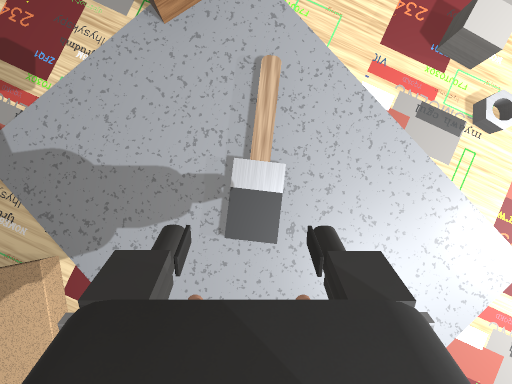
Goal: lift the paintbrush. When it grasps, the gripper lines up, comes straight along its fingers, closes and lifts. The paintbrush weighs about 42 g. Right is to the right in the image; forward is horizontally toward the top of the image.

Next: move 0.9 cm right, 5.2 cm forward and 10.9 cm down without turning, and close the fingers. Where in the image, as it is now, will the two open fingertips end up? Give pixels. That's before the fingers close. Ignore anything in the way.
(224, 165) and (293, 165)

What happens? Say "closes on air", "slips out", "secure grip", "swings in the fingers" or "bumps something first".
secure grip

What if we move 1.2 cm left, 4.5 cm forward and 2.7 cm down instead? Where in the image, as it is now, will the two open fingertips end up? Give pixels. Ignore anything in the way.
(181, 158) and (279, 159)

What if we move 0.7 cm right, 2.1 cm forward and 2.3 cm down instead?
(210, 195) and (311, 196)

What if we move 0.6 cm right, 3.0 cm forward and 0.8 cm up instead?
(200, 175) and (320, 176)

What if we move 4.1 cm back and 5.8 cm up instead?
(158, 369) and (339, 369)
